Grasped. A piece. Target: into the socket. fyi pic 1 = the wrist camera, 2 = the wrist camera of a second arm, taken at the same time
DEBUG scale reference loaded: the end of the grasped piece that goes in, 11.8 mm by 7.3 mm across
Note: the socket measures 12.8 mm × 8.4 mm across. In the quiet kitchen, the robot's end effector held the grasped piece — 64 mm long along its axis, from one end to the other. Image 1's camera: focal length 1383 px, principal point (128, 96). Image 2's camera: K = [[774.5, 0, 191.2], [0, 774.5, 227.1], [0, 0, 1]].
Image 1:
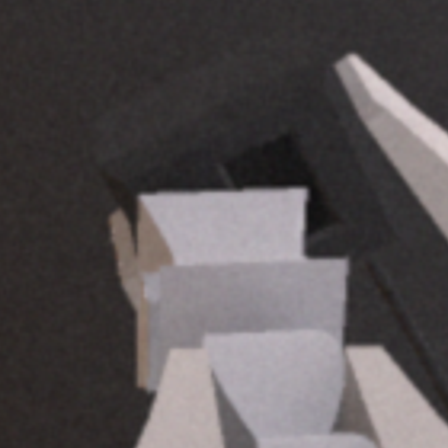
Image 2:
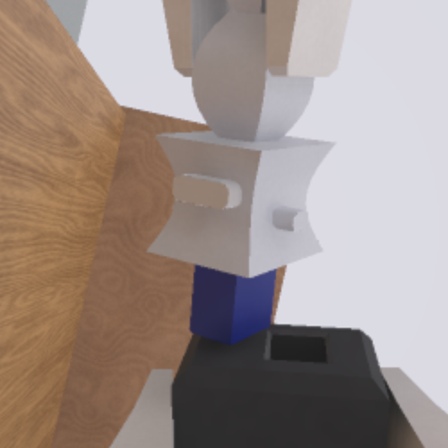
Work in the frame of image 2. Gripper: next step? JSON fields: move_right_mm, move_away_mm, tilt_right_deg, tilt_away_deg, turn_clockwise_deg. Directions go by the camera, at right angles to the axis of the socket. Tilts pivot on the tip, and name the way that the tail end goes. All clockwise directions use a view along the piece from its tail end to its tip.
{"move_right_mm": 10.3, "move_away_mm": -0.4, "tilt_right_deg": -3, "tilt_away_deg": 2, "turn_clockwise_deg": -27}

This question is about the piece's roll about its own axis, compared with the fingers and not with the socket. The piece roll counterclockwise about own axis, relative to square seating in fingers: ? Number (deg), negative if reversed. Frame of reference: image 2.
0.0

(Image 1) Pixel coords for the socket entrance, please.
(280, 196)

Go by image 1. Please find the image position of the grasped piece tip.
(200, 241)

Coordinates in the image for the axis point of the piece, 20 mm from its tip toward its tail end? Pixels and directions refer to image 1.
(232, 323)

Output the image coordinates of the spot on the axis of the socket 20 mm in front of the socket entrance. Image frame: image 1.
(309, 273)

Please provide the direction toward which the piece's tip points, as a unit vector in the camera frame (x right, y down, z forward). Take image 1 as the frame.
[-0.11, -0.32, 0.94]

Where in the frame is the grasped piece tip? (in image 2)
(230, 329)

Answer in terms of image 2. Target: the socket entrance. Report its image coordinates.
(298, 345)

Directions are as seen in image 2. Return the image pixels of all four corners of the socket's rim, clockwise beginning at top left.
(271, 330), (325, 333), (328, 361), (268, 357)

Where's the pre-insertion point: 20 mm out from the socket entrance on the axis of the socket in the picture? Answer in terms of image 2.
(304, 214)

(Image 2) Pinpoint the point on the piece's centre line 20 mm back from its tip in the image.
(242, 201)

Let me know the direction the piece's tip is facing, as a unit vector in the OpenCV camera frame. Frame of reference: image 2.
[-0.08, 0.97, 0.22]

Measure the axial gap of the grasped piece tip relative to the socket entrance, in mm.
2

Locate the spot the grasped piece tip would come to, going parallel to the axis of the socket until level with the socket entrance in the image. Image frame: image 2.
(230, 340)

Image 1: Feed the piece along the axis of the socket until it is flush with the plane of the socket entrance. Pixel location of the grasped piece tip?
(199, 234)

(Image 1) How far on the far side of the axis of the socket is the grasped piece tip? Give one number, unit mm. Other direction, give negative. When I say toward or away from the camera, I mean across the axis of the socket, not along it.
+2
